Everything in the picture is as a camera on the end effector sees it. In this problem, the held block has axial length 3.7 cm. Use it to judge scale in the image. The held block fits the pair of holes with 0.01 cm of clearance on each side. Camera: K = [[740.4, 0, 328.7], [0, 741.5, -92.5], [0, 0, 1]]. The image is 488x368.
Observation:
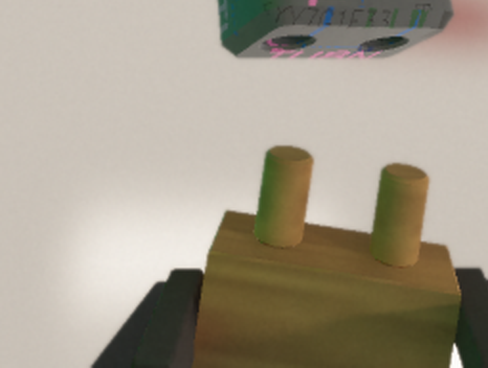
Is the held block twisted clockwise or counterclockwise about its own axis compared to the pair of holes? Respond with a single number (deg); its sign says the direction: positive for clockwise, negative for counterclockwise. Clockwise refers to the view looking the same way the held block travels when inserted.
-31.4
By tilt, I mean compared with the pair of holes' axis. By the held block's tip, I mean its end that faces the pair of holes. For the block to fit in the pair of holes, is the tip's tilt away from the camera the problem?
No
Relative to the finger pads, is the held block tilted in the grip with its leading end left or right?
Right
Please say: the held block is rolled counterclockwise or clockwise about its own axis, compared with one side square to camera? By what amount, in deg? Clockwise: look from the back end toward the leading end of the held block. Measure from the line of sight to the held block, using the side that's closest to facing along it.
2.5 deg clockwise
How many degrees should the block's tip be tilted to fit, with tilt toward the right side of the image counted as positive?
-16.4°
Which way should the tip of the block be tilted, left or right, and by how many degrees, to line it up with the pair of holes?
Left, 16.4 degrees
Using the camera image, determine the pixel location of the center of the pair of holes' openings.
(337, 43)
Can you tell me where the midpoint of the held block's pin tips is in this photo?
(347, 161)
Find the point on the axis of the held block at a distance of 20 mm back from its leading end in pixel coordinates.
(330, 281)
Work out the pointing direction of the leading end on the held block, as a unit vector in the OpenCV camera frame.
[0.15, -0.99, -0.01]
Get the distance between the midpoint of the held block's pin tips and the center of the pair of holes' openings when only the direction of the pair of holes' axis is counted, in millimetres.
19.3
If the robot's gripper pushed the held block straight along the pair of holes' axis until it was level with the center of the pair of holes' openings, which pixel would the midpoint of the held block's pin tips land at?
(331, 47)
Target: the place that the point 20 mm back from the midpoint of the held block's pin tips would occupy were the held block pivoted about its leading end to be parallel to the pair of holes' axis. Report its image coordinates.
(366, 298)
